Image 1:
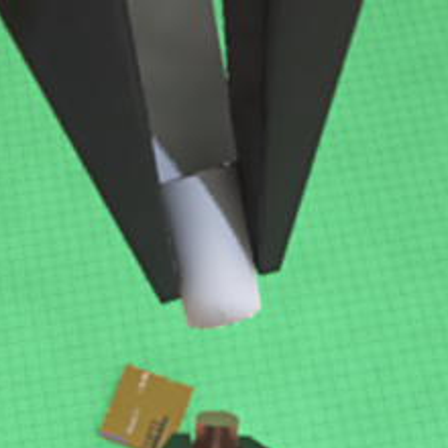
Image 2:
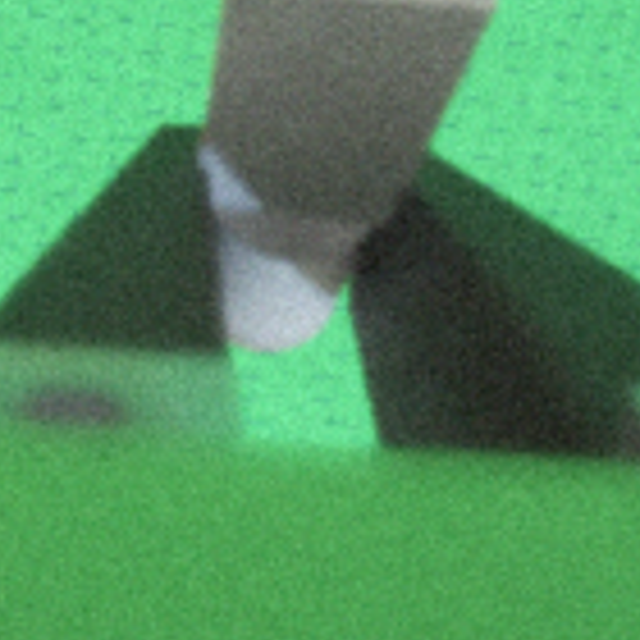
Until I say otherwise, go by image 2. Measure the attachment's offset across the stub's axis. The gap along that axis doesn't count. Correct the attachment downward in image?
Yes
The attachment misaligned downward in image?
No
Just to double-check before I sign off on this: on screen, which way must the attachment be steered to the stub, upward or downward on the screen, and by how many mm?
Downward, 11.6 mm
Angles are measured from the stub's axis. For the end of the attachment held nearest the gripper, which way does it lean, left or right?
left
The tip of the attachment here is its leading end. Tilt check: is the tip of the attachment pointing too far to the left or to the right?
right
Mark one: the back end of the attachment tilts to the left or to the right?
left
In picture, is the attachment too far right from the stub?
Yes
